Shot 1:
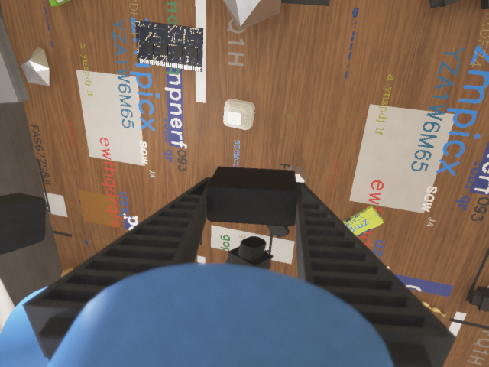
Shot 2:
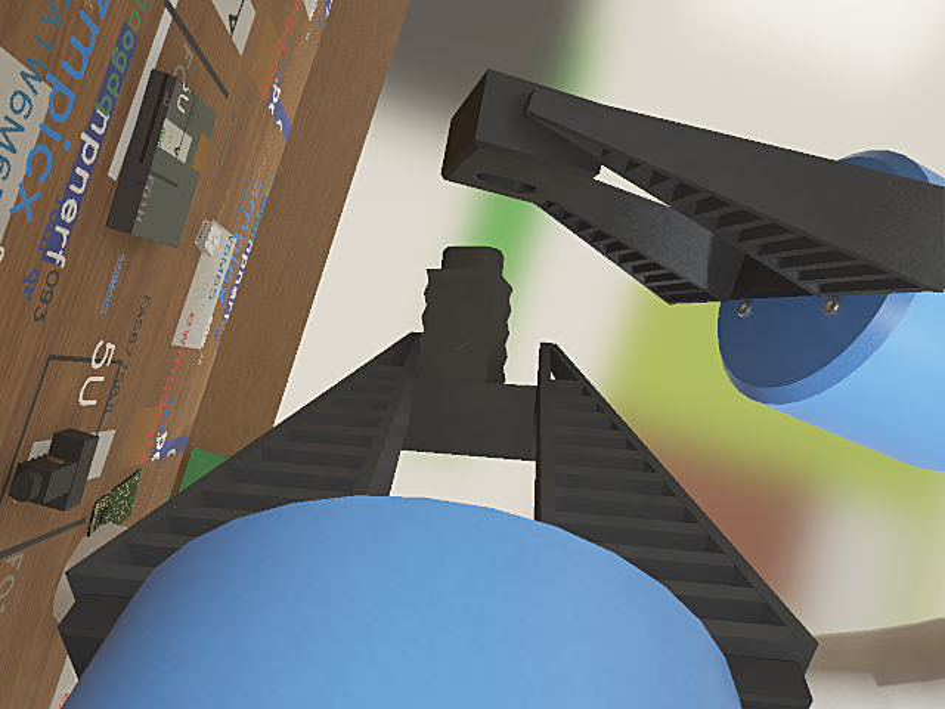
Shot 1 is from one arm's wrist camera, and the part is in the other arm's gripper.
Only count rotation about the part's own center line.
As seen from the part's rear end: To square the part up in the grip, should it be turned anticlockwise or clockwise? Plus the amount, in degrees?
clockwise, 14°
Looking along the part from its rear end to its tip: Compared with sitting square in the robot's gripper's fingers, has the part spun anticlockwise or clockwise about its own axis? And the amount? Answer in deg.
anticlockwise, 14°
